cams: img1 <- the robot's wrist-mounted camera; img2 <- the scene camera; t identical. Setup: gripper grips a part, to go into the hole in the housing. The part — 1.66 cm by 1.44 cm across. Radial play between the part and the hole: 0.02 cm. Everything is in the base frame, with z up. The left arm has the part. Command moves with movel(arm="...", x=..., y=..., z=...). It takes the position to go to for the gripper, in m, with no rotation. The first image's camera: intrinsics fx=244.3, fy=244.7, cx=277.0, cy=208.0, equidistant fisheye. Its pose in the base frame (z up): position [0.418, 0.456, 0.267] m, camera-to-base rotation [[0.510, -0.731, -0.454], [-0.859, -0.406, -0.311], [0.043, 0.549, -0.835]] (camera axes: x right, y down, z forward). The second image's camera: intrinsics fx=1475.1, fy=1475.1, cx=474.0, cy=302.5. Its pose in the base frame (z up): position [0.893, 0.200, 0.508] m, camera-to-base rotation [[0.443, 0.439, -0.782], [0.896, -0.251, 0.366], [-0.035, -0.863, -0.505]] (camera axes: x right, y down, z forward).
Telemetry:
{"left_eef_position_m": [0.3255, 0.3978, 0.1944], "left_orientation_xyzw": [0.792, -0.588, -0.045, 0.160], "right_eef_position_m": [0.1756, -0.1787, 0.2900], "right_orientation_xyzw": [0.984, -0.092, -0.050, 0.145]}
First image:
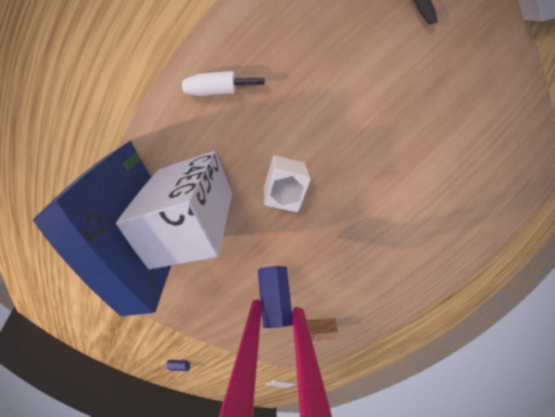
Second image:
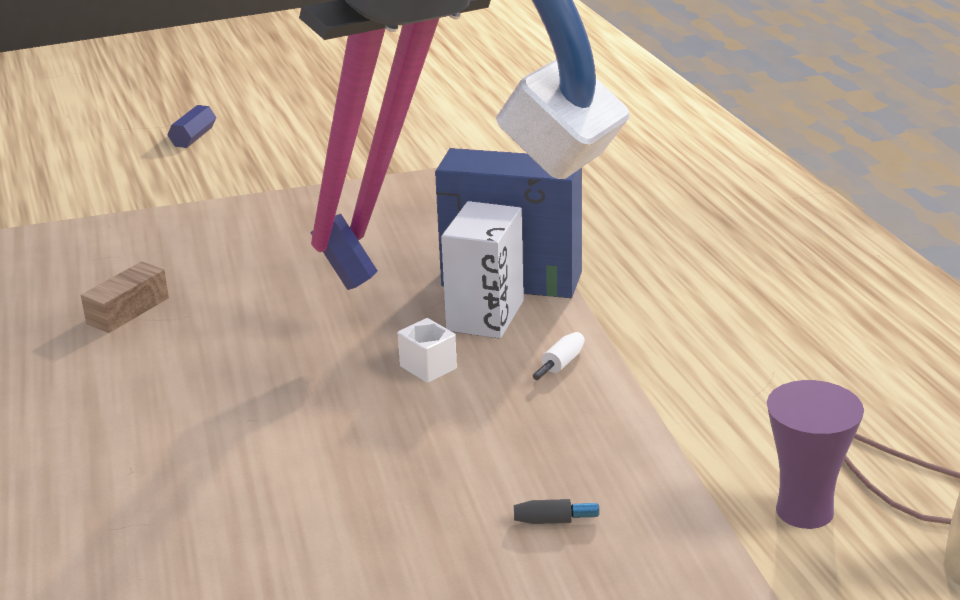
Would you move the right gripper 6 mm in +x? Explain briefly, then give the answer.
Now at [0.1756, -0.1787, 0.2900]
Move by [0.0060, 0.0000, 0.0000]
x: 0.1756 + 0.0060 = 0.1816
y: -0.1787 + 0.0000 = -0.1787
z: 0.2900 + 0.0000 = 0.2900
=> movel(arm="right", x=0.1816, y=-0.1787, z=0.2900)
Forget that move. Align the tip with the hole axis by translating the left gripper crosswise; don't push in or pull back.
movel(arm="left", x=0.3645, y=0.4115, z=0.1944)
